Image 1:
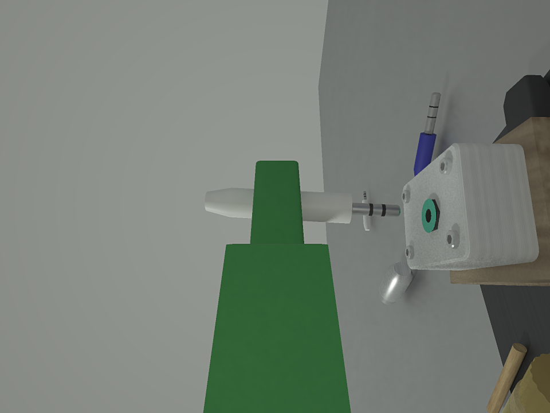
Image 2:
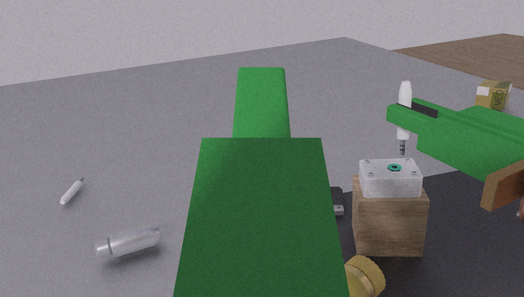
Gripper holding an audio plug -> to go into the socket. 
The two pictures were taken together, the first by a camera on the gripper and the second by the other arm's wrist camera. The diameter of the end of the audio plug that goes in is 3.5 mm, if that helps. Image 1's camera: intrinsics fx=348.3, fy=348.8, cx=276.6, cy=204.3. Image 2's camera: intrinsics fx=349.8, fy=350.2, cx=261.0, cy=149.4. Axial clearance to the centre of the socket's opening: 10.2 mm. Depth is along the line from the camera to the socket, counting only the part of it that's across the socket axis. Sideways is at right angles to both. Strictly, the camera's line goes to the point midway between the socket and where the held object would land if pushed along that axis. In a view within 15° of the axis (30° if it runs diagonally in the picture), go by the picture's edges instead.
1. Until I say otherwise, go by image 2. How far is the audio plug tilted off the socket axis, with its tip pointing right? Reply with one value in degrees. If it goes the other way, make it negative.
+1

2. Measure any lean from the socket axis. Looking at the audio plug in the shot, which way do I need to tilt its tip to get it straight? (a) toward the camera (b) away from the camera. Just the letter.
b

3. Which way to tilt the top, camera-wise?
Toward the camera.

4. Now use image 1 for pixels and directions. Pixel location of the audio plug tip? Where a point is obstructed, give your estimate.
(399, 211)

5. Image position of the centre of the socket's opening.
(428, 215)

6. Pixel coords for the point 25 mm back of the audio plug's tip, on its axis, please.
(311, 206)

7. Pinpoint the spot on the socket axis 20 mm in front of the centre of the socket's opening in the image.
(360, 214)

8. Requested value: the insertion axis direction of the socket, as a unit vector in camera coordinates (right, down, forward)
[1.00, 0.02, -0.02]

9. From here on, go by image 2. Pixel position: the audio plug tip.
(401, 154)

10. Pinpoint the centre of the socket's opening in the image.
(394, 167)

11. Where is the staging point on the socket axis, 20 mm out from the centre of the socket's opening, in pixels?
(396, 143)

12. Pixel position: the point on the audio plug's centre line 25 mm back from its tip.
(403, 123)

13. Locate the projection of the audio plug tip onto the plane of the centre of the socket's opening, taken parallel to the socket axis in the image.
(400, 166)

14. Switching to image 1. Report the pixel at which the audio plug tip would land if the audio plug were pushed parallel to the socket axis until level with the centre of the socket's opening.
(435, 211)

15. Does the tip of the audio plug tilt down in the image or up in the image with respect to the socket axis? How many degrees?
Down, 2°
